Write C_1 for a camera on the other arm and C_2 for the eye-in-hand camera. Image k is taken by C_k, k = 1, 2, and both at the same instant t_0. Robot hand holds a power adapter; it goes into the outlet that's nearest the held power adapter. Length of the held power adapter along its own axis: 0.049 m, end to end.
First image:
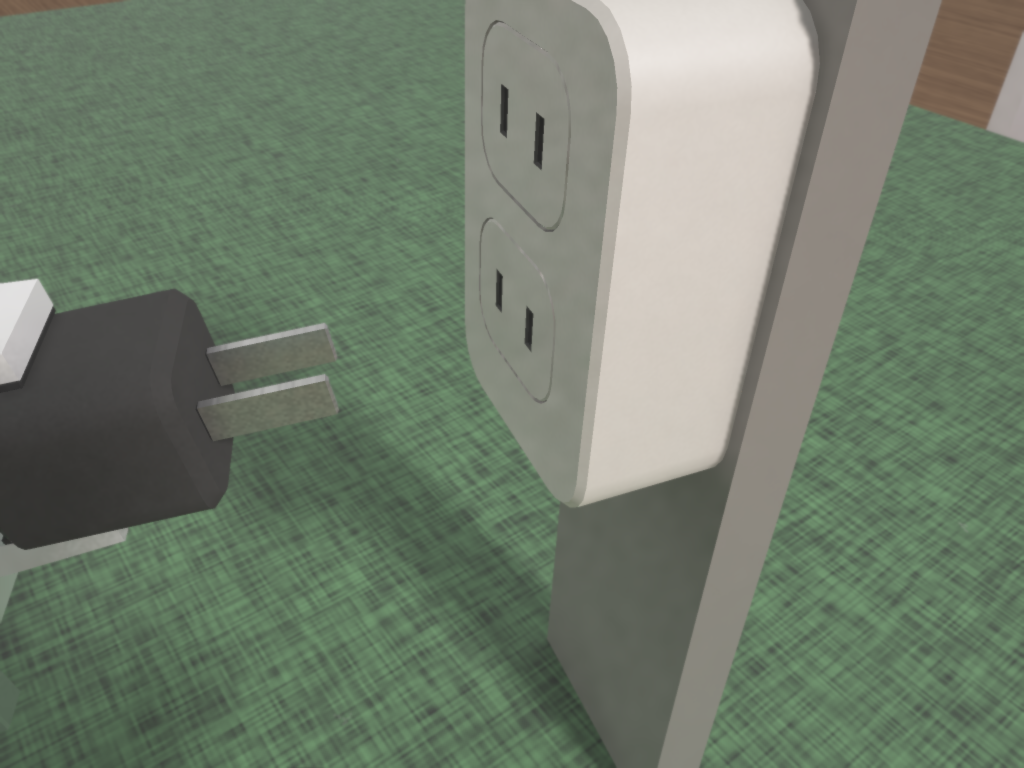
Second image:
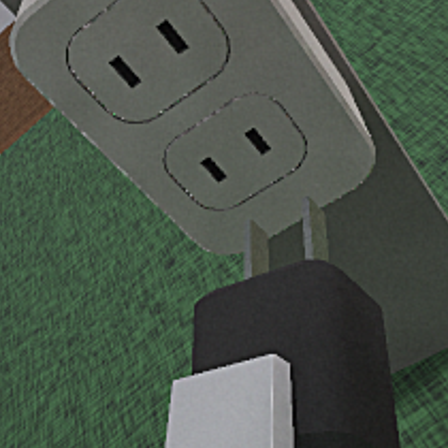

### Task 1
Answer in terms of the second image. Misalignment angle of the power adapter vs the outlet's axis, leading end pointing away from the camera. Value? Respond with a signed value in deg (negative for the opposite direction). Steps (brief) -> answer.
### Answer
Leading end at x=283, y=215
30 mm back along its center line: x=291, y=361
If it were straight, that would be at x=311, y=333
The difference has a component of 29.5 px away from the camera
At about 3.9 px/mm, that's 29.5 / 3.9 = 7.6 mm
Its rear end leans asin(7.6 / 30) = 15° that way, so its leading end points toward the camera
Answer: -15
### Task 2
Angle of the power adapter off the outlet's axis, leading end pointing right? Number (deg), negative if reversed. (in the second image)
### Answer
8
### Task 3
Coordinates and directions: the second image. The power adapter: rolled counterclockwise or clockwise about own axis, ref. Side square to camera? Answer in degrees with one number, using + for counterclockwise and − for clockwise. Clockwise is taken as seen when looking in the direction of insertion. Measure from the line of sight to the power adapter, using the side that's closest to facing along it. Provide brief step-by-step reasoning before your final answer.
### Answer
Across its leading end, its midline runs from x=252, y=227 to x=316, y=203
Square to the camera, that would run from x=246, y=217 to x=321, y=213
So it's rolled about 29° counterclockwise
Answer: 29
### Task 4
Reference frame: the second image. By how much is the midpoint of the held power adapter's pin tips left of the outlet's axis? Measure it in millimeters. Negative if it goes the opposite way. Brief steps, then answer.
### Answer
Leading end at x=283, y=215, outlet at x=235, y=155
Gap along the axis ≈ 33.1 mm
Pushed straight in, it lands at x=262, y=124
Its miss has a component of 32.1 px right
Scale that way ≈ 4.32 px/mm
Offset = 32.1 / 4.32 = 7.4 mm
Answer: -7.4
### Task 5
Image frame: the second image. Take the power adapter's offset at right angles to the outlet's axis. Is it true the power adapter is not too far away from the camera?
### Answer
Yes
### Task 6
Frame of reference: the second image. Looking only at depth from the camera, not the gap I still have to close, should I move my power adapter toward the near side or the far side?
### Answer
Toward the far side.
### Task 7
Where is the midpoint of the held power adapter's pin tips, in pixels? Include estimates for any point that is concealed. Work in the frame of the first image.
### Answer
x=333, y=366
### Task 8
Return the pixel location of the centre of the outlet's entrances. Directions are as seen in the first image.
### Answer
x=513, y=309
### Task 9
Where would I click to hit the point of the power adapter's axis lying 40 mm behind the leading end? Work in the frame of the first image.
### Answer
x=61, y=425
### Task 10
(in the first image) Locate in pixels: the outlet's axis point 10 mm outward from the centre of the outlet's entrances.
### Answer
x=458, y=320
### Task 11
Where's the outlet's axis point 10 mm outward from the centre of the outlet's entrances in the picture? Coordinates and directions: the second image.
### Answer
x=240, y=180
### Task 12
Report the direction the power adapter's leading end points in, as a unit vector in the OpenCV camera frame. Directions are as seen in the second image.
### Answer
[0.00, -0.84, 0.54]
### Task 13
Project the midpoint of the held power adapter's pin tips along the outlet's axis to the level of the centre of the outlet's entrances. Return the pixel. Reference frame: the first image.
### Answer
x=538, y=323
